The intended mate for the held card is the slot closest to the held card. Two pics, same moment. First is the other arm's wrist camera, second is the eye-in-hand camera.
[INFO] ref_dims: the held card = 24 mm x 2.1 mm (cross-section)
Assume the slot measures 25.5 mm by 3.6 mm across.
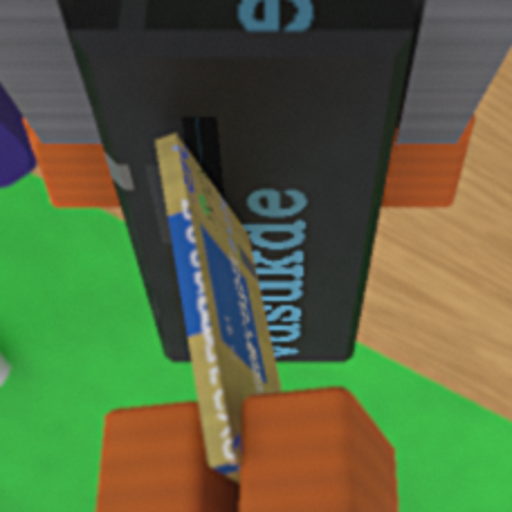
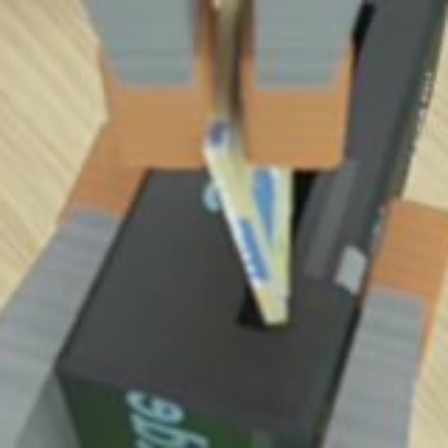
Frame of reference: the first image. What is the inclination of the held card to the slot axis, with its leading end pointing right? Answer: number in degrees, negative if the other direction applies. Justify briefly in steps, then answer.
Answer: Leading end at x=206, y=191
20 mm back along its center line: x=240, y=365
If it were straight, that would be at x=197, y=369
The difference has a component of 41.9 px right
At about 10.39 px/mm, that's 41.9 / 10.39 = 4.0 mm
Its tail end leans asin(4.0 / 20) = 12° that way, so its leading end points left
Answer: -12

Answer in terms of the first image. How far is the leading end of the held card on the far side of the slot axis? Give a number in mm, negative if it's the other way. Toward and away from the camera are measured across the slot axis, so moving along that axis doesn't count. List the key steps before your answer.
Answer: The first image: leading end at x=206, y=191, slot at x=207, y=184
The second image: leading end at x=280, y=234, slot at x=280, y=237
Let g be the gap along the axis, d the offset away from the first image's camera, and s the offset to the right in the first image
s ≈ 0.0 mm
In the first image it looks 0.7 mm out along the axis: 0.86 g + 0.52 d = 0.7
In the second image it looks 0.3 mm out along the axis: 0.52 g + 0.8 d + 0.31 s = 0.3
Solving: g = 1.0 mm, d = -0.3 mm
Answer: -0.3

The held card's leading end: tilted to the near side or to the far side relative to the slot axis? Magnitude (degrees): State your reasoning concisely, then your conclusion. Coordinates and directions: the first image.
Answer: If it were straight, the held card would be seen about 59° from end-on
It's seen about 59° from end-on
Its tail end leans 59 - 59 = 0°
Answer: 0°

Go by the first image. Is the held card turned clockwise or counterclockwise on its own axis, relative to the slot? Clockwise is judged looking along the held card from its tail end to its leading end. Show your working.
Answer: Across its leading end, its midline runs from x=197, y=194 to x=215, y=188
Matched to the slot, that would run from x=196, y=192 to x=216, y=189
So it's rolled about 16° counterclockwise
Answer: Counterclockwise

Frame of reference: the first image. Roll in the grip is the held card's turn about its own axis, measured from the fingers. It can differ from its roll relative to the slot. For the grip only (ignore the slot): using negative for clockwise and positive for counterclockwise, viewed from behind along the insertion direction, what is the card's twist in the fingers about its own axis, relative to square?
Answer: -2°

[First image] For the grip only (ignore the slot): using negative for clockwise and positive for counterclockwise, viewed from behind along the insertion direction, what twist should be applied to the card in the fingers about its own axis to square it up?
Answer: 2°
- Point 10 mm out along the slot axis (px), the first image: x=203, y=268
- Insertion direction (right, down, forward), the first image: [0.00, -0.86, 0.52]
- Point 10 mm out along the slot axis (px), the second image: x=281, y=191
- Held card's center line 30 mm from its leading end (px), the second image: x=227, y=67
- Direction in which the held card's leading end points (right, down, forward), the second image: [0.18, 0.63, 0.75]
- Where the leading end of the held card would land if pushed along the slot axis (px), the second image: x=280, y=238
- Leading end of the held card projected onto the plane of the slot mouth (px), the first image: x=206, y=183
